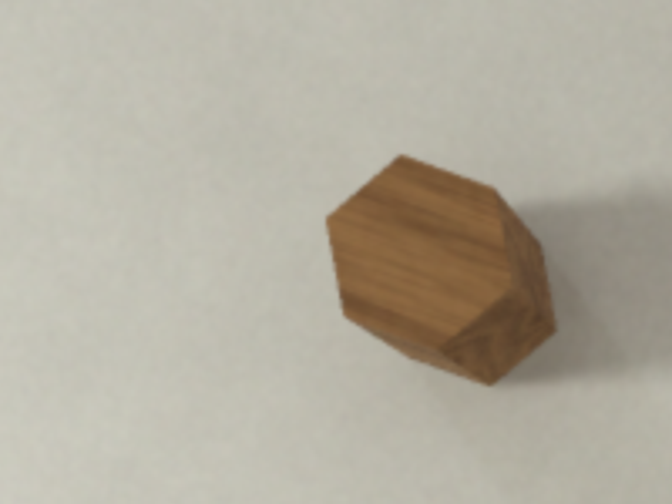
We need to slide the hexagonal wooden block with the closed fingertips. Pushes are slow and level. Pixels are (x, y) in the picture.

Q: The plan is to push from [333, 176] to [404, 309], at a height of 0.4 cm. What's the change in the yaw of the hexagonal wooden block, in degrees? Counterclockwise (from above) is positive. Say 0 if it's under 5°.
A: 48
